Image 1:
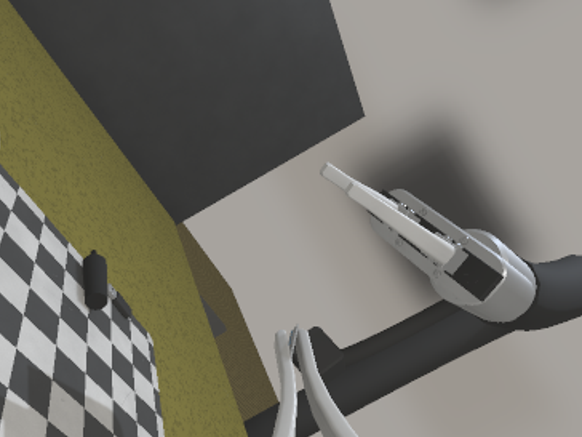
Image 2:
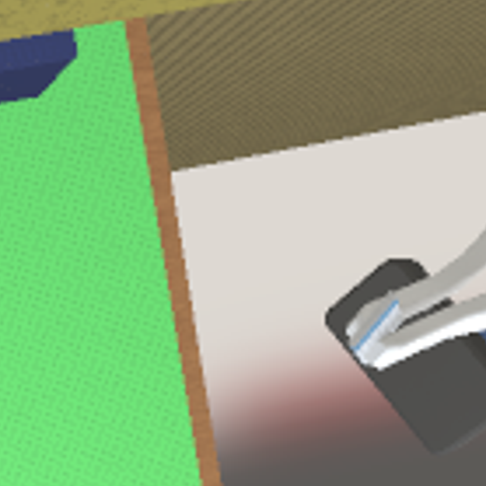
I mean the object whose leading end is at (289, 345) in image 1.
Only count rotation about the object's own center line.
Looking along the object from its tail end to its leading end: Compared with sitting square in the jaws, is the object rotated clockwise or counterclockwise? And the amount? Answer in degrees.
17° clockwise

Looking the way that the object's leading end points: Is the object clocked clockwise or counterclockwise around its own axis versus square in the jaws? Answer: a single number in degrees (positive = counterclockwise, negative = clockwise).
-17

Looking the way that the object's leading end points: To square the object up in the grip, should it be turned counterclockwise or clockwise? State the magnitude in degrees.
17° counterclockwise
